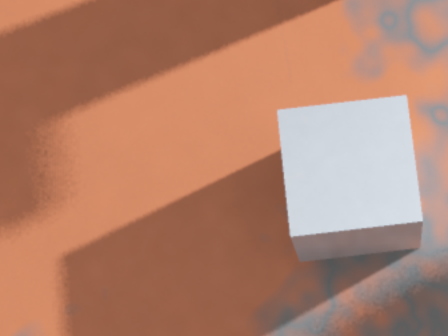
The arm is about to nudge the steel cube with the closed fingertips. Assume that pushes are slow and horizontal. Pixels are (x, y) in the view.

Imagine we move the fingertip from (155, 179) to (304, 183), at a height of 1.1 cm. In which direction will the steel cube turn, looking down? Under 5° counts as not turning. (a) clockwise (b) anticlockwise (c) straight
c
